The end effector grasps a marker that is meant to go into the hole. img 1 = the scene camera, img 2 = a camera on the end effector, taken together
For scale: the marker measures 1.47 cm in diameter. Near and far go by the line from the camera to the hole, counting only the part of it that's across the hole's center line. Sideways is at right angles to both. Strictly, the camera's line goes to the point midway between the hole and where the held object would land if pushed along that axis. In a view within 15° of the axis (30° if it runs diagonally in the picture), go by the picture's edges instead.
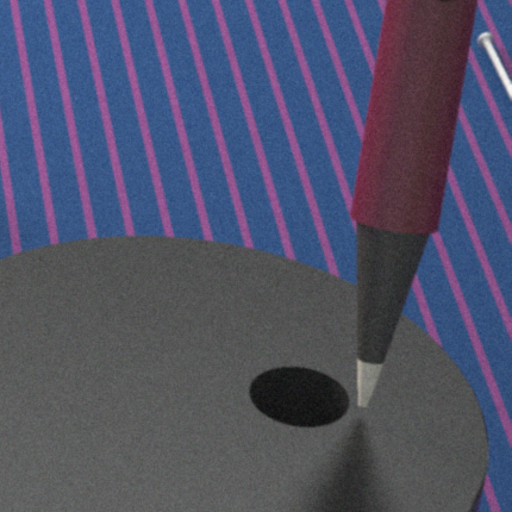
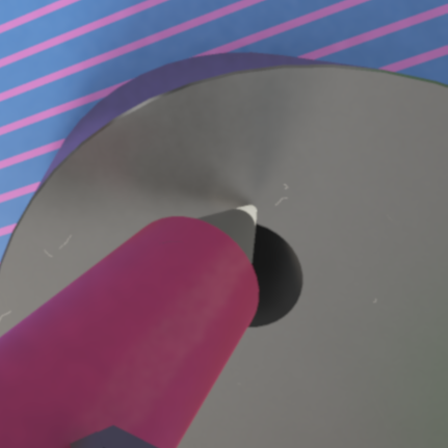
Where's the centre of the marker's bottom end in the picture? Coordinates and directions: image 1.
(362, 405)
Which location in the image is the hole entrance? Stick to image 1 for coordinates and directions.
(299, 396)
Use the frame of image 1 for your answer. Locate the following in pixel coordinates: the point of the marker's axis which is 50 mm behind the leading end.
(411, 118)
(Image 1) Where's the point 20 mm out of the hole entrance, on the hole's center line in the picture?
(313, 301)
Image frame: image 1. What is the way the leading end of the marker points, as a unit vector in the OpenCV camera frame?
[-0.13, 0.97, 0.21]
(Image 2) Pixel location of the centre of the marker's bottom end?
(251, 209)
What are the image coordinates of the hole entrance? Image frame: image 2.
(242, 274)
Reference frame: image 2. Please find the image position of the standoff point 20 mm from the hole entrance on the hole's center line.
(268, 329)
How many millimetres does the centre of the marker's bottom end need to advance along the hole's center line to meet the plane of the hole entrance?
1.9 mm
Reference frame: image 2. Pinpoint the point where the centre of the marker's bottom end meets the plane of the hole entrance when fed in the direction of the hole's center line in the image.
(249, 206)
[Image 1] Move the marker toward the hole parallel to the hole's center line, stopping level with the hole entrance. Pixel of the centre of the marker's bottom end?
(361, 414)
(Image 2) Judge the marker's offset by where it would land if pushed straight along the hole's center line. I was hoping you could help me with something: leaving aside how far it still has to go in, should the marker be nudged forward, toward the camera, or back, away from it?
back
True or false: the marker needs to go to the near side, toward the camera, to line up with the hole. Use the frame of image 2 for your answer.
False
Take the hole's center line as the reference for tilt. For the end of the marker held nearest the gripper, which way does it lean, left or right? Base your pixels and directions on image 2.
left
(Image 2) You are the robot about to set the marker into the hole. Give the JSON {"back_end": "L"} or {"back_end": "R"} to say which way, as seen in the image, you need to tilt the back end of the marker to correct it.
{"back_end": "R"}
